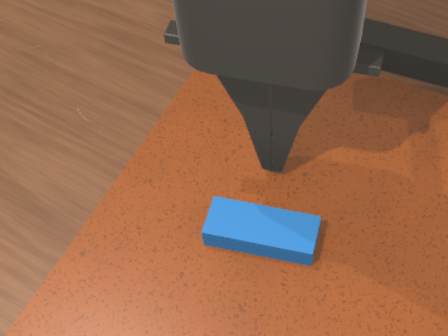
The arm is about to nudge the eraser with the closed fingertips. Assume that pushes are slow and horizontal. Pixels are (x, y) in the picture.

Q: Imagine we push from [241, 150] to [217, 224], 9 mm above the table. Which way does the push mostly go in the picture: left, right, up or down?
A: down

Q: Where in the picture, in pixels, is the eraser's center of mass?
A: [262, 230]

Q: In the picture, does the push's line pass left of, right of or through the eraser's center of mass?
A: Left of it

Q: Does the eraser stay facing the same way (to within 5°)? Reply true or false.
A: false
